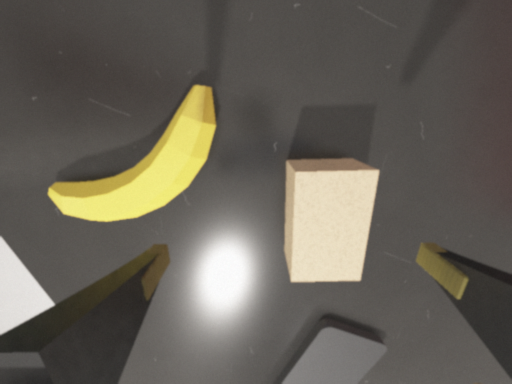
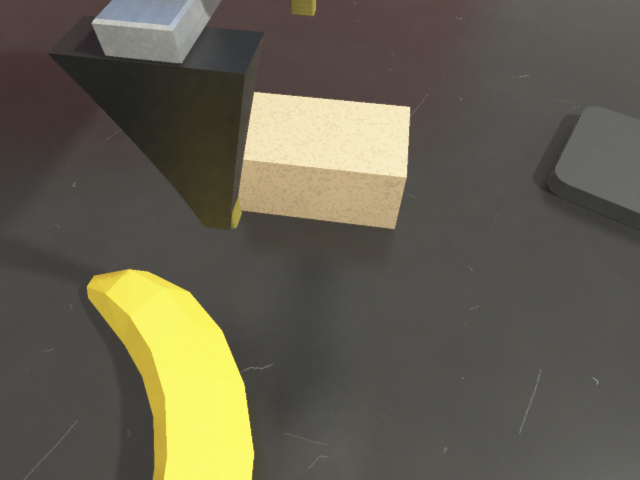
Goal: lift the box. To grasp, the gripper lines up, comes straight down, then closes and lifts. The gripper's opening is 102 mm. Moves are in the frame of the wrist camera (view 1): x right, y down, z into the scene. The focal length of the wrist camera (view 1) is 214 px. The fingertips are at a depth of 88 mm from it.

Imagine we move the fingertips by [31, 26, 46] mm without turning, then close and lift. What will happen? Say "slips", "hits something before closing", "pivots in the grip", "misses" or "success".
misses

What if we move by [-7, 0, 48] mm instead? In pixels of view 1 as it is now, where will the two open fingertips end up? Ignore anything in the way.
[189, 231] and [349, 230]

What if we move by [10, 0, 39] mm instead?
[212, 234] and [383, 233]

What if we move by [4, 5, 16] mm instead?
[191, 253] and [400, 252]

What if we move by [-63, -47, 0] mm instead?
[16, 139] and [264, 138]

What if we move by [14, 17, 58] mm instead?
[224, 254] and [374, 253]

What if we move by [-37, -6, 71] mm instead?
[158, 217] and [296, 217]

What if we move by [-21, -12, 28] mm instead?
[152, 215] and [340, 214]
